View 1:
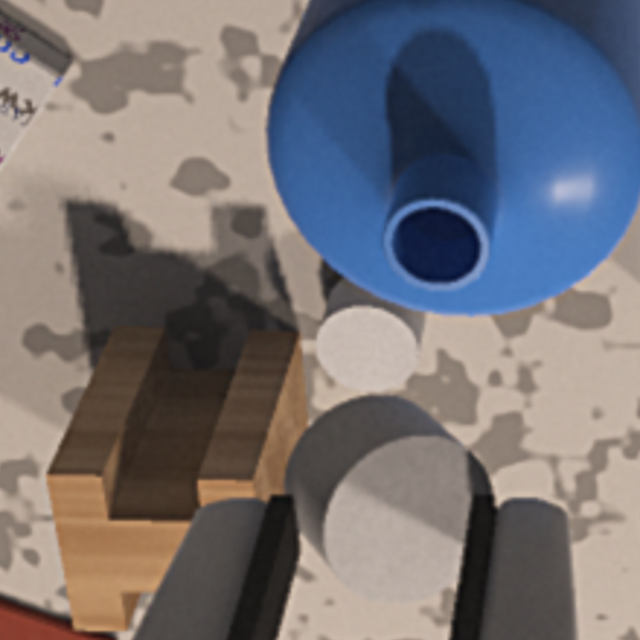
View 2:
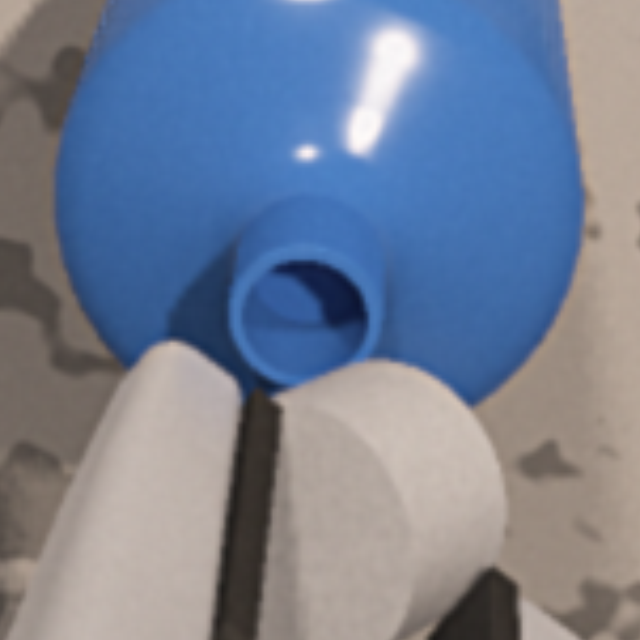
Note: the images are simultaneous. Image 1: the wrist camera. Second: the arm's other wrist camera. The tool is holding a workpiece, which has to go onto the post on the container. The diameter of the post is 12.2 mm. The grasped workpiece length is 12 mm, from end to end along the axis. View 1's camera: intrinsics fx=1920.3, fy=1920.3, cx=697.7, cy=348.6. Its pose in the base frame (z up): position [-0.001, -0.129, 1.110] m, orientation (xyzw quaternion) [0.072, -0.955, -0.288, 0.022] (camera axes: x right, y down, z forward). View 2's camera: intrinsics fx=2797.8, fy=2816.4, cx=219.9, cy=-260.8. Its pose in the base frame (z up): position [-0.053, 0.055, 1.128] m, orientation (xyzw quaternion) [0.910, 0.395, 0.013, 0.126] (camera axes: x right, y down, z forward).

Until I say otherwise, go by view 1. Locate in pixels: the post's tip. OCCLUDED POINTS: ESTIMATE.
(436, 245)
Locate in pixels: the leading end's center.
(366, 474)
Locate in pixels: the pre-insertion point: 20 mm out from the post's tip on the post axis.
(414, 345)
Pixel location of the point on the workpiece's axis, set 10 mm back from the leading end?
(403, 513)
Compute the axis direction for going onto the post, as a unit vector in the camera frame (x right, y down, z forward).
[0.00, -0.55, 0.83]
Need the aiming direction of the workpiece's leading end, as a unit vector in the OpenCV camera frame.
[-0.50, -0.32, 0.81]
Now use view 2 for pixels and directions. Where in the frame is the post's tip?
(305, 318)
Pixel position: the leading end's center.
(395, 488)
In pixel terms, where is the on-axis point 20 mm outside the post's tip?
(292, 441)
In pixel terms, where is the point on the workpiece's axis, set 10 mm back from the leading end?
(314, 529)
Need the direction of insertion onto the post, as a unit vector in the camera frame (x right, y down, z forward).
[0.08, -0.24, 0.97]
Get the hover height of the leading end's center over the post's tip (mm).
32.3 mm
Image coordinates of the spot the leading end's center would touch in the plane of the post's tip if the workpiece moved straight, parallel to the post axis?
(401, 281)
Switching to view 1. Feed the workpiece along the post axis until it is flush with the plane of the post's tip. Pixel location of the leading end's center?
(407, 301)
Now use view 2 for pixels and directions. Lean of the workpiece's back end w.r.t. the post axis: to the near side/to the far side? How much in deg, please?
near side, 8.8°
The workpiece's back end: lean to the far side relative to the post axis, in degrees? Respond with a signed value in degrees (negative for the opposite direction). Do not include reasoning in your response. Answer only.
-8.8
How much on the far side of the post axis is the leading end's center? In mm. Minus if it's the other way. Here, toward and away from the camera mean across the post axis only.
-3.8
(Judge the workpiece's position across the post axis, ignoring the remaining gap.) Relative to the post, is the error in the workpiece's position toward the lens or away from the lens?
Toward the lens
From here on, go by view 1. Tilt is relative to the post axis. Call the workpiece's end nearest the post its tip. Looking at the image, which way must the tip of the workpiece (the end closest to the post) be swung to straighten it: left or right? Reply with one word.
right
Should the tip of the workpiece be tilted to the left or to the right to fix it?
The tip should be tilted to the right.
